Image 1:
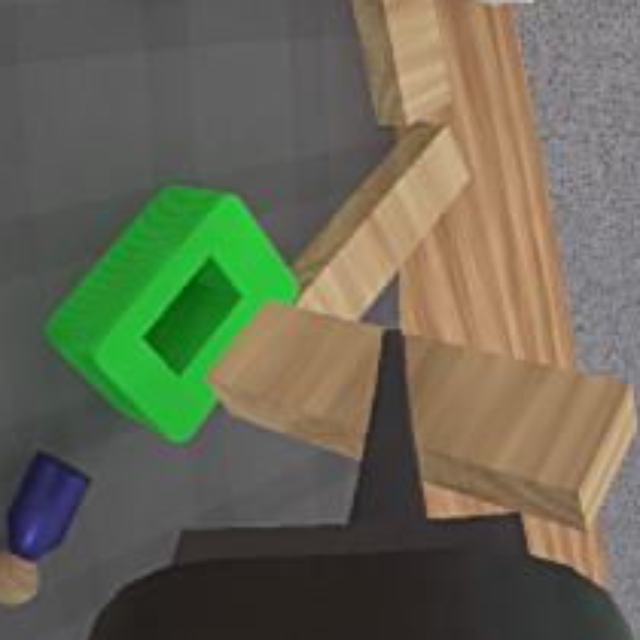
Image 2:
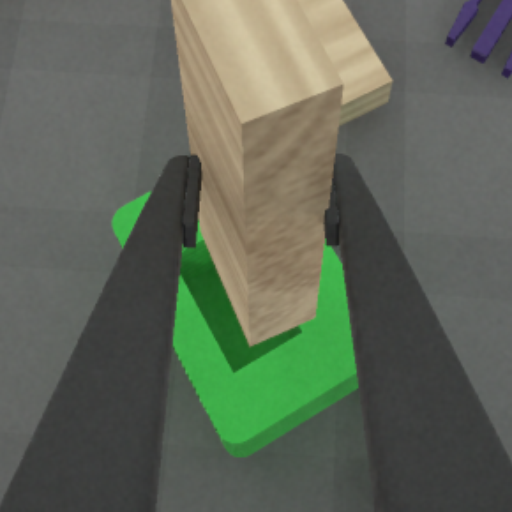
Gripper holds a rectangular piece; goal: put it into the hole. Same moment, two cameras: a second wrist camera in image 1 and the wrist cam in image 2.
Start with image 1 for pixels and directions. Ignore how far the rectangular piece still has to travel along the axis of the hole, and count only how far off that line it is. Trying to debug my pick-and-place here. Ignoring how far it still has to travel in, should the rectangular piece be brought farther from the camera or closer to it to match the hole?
Closer
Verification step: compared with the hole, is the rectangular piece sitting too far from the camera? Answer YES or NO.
YES
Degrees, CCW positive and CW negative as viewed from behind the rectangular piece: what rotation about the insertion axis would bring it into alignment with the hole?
6°
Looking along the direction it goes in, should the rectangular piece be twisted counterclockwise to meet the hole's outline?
Yes.
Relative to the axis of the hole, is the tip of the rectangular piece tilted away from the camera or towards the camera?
towards
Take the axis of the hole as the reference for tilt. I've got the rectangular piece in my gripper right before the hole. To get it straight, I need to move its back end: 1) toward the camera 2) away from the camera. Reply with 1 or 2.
1
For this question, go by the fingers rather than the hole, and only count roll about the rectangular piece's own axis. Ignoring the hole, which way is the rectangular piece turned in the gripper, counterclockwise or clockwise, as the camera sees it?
It's turned counterclockwise in the gripper.
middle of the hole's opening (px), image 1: (194, 316)
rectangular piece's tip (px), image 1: (249, 357)
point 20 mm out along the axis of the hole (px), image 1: (241, 332)
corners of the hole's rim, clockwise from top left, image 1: (210, 254), (243, 296), (179, 378), (141, 337)
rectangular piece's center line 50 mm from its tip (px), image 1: (414, 405)
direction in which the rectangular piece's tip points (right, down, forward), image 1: [-0.82, -0.14, 0.55]
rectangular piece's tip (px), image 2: (256, 273)
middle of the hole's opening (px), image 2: (235, 294)
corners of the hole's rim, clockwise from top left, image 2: (171, 257), (237, 220), (302, 332), (233, 373)
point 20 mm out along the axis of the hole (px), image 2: (231, 271)
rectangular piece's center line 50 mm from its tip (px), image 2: (254, 169)
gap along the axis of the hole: 24 mm
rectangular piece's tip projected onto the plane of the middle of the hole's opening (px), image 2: (259, 300)
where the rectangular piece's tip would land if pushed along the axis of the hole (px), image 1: (193, 336)
